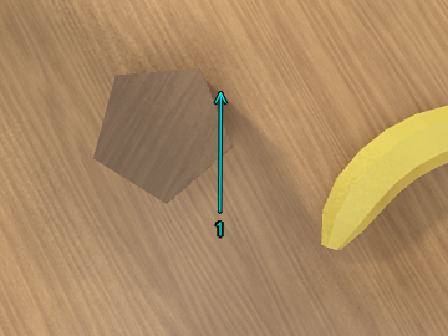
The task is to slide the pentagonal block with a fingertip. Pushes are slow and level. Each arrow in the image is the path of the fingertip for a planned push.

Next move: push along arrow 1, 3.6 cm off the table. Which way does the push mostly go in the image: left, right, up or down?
up

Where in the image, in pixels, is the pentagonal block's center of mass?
[167, 131]

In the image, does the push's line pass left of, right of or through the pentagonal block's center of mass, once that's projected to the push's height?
Right of it

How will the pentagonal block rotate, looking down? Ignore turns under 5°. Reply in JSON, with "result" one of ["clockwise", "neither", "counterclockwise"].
{"result": "counterclockwise"}
